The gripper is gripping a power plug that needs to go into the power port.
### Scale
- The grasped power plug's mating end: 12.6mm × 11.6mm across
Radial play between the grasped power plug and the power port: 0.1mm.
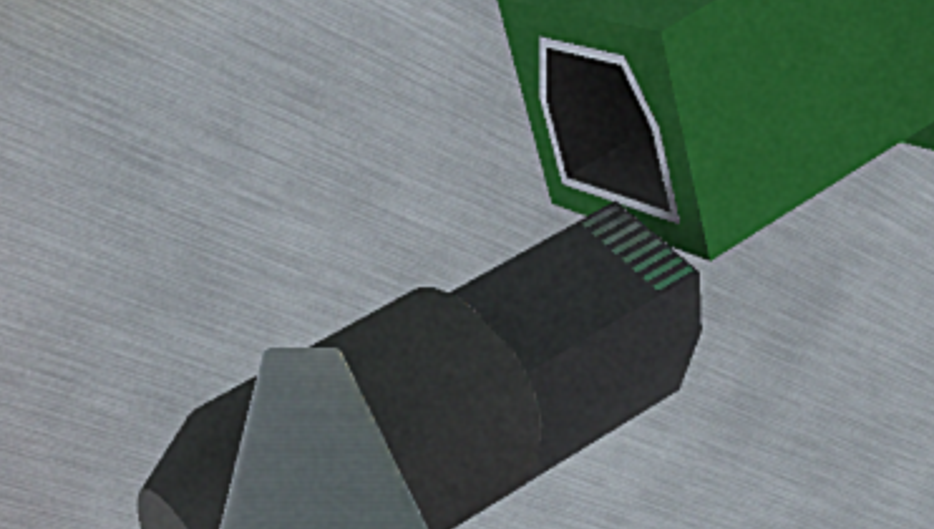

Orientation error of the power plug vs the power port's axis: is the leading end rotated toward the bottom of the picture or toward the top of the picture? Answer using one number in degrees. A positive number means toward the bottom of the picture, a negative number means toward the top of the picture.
+2
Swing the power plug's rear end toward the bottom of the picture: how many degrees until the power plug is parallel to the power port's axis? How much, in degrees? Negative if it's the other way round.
+2
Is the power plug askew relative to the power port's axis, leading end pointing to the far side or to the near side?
Far side
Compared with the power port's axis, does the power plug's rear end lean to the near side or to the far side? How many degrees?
7° to the near side
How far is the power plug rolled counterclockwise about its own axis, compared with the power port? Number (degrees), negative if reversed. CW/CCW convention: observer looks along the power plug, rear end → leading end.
-28
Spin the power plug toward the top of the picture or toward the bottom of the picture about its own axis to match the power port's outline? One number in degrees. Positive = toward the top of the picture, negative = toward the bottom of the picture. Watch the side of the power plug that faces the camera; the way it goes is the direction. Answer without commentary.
+28
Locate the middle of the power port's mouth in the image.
[600, 126]
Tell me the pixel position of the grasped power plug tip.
[641, 288]
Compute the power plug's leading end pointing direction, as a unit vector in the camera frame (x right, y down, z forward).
[0.82, -0.47, 0.32]
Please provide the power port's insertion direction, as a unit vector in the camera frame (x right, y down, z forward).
[0.84, -0.51, 0.20]
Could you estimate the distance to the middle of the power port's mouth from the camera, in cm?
13.3 cm
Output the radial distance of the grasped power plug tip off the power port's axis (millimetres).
12.2
